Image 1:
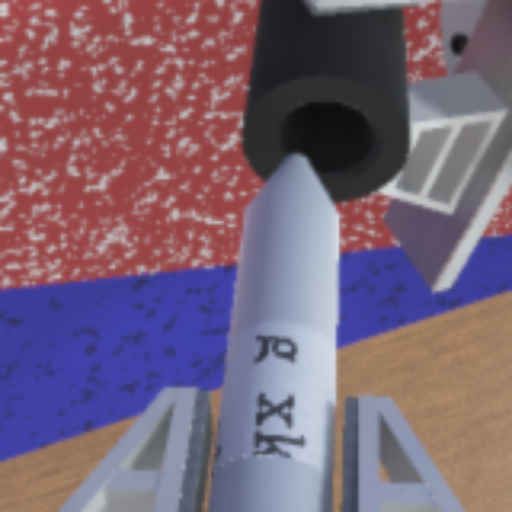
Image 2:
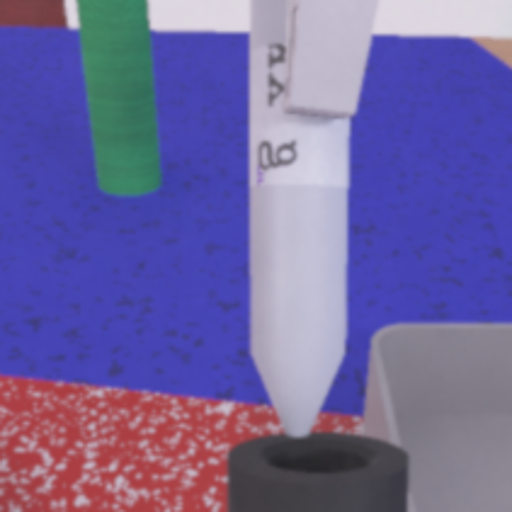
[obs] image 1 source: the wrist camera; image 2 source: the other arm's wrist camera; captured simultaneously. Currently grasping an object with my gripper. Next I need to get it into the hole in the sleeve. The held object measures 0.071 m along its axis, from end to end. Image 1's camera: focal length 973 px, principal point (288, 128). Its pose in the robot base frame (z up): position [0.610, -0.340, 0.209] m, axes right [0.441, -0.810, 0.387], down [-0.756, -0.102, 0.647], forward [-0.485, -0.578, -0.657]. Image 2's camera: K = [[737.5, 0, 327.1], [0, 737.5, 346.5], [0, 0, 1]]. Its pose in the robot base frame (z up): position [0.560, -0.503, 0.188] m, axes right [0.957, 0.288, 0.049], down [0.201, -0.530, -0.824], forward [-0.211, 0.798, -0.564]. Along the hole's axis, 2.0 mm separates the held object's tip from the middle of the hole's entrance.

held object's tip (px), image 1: (296, 162)
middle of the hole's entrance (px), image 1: (325, 143)
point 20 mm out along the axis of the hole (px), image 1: (321, 242)
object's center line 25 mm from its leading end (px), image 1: (286, 293)
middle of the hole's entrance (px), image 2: (318, 454)
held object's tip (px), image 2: (297, 433)
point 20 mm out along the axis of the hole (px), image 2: (320, 312)
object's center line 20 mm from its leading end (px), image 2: (298, 295)
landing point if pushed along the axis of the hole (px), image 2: (297, 446)
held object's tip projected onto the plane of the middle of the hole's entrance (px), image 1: (296, 153)
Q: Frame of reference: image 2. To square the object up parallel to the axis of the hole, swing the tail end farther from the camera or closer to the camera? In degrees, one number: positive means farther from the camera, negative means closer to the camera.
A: +0.1
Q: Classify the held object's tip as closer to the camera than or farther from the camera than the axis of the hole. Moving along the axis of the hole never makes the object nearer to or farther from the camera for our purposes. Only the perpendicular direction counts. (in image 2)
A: farther
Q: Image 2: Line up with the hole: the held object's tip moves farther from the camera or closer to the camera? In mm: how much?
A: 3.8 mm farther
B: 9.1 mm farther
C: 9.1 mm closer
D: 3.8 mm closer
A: D
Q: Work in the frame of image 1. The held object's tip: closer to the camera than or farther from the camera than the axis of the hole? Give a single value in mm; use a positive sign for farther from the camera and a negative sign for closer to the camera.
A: +2.4
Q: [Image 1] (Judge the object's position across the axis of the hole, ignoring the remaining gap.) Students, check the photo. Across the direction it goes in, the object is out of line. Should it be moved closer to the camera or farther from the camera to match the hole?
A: Closer
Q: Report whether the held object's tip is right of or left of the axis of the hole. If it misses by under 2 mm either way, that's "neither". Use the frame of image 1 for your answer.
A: left
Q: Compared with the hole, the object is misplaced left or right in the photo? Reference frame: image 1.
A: Left
